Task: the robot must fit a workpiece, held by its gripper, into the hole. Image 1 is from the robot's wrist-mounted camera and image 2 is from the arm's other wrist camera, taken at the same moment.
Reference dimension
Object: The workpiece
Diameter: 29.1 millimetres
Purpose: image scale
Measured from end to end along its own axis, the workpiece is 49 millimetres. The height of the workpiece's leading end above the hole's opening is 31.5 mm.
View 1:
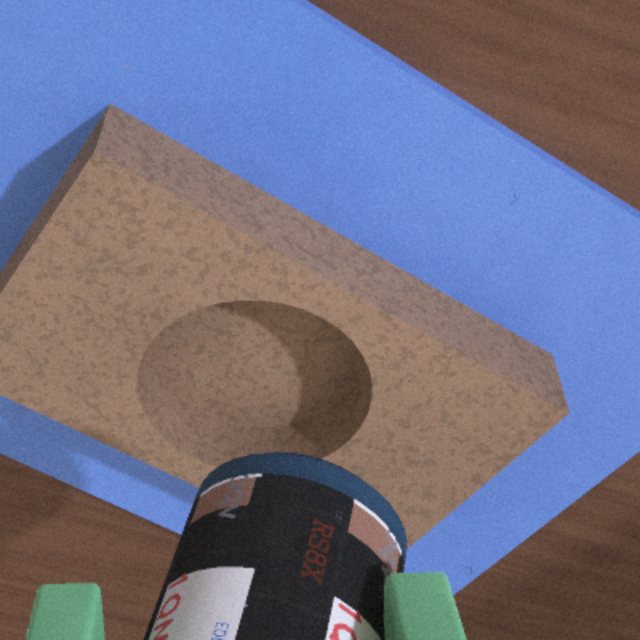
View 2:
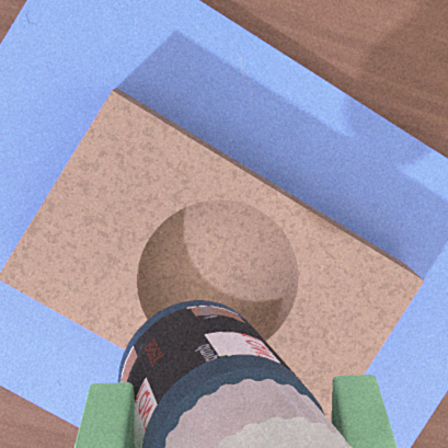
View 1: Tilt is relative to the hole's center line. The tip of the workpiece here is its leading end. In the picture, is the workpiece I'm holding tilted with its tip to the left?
No
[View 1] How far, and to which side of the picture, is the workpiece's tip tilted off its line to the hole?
11° to the right
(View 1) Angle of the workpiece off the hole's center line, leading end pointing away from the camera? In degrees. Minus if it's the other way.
-1
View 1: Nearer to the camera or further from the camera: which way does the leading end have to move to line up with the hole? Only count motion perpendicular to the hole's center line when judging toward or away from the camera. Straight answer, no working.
further
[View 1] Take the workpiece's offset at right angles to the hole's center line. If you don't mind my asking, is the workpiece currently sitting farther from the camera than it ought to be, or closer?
closer
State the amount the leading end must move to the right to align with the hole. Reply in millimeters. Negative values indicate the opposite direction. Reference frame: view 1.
-7.7
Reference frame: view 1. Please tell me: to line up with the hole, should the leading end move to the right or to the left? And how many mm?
7.7 mm left
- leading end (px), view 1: (301, 517)
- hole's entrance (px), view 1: (254, 391)
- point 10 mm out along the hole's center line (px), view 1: (251, 436)
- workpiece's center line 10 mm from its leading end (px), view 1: (286, 579)
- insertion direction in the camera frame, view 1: [0.05, -0.56, 0.83]
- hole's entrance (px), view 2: (218, 279)
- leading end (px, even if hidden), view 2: (190, 369)
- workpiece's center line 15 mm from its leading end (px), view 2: (209, 403)
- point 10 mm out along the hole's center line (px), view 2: (221, 293)
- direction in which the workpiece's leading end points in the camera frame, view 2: [-0.28, -0.08, 0.96]
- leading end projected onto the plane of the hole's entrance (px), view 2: (186, 311)
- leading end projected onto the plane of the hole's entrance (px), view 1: (302, 359)
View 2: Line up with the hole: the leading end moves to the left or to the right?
right
